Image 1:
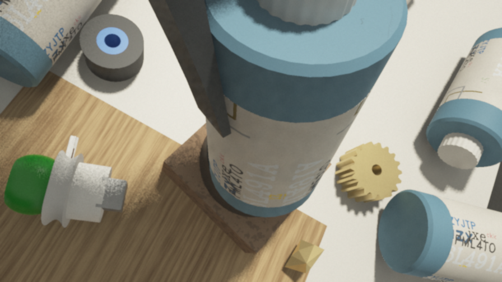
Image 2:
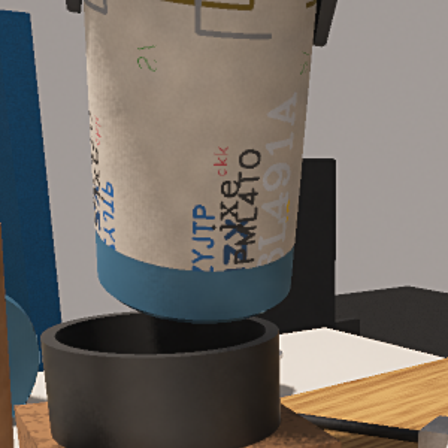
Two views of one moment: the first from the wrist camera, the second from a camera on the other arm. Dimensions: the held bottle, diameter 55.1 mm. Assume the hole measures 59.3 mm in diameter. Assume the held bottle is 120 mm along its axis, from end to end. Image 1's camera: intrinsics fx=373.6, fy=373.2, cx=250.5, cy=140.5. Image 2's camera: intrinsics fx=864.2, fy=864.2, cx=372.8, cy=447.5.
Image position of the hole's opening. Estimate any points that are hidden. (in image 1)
(266, 152)
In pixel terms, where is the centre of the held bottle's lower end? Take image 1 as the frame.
(264, 165)
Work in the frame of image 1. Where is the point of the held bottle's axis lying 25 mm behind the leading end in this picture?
(269, 142)
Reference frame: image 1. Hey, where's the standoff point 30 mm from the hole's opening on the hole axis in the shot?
(286, 137)
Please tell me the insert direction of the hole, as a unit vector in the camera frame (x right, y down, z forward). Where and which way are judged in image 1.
[-0.27, 0.26, 0.93]
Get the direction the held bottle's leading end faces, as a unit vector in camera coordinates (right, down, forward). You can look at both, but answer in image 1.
[-0.06, 0.48, 0.87]
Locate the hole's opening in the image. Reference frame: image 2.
(163, 330)
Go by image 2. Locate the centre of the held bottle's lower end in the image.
(196, 281)
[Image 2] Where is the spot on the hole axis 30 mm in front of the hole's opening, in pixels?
(156, 223)
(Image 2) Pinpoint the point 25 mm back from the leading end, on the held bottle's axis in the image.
(198, 198)
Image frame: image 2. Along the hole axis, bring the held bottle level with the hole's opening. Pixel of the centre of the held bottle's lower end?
(198, 325)
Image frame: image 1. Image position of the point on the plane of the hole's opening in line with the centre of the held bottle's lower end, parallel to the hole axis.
(257, 170)
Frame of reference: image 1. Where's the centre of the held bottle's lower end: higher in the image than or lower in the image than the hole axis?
Lower
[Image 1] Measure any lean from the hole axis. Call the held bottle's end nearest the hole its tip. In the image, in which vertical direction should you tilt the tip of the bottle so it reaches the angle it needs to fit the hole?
Up
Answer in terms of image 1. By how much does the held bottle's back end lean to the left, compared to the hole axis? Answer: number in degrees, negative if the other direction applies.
11.6
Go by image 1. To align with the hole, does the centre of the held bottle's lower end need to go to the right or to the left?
Right
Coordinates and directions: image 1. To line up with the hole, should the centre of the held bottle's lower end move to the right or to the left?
Right
